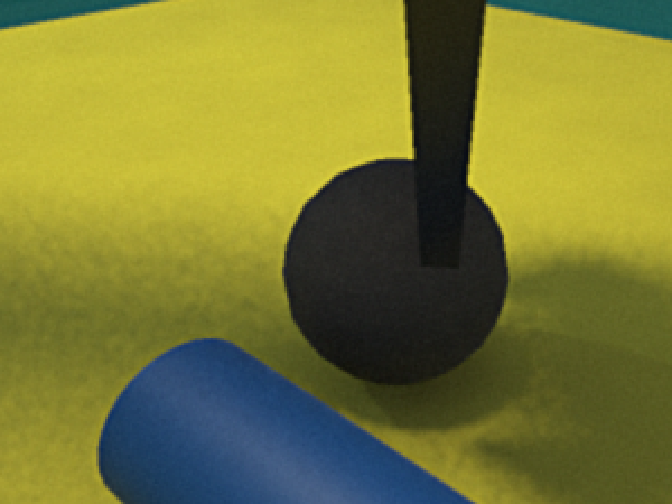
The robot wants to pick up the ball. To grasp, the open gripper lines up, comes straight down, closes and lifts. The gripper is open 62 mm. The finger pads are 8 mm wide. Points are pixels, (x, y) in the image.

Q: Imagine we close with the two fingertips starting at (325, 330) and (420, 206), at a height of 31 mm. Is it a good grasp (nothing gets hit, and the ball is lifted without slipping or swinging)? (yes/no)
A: yes
